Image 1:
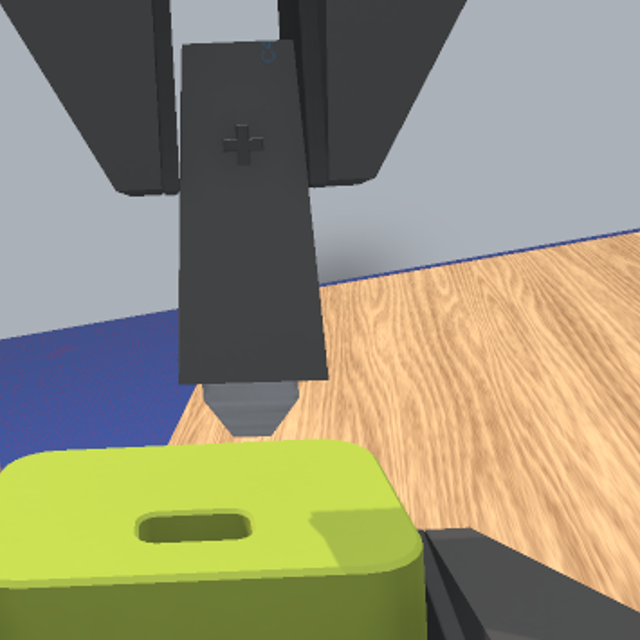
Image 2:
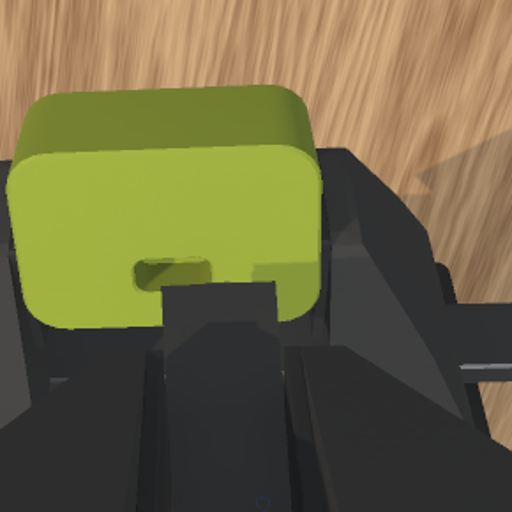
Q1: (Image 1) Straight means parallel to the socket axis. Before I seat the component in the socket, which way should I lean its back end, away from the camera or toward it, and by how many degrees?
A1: Toward the camera, by 6 degrees.

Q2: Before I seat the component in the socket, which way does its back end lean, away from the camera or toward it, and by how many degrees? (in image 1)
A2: Away from the camera, by 6 degrees.

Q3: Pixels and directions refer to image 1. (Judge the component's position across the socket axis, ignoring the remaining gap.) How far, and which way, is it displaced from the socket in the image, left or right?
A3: 6 mm right

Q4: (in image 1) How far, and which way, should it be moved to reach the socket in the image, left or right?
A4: 6 mm left

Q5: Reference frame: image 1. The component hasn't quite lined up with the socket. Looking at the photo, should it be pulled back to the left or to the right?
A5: It should be pulled back to the left.

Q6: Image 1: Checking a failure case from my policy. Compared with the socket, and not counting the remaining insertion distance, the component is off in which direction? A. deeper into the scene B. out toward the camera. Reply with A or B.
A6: A

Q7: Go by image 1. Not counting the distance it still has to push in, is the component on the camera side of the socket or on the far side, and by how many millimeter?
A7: On the far side, 4 mm.

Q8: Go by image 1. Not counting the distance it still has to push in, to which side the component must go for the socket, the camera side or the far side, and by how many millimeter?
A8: To the camera side, 4 mm.
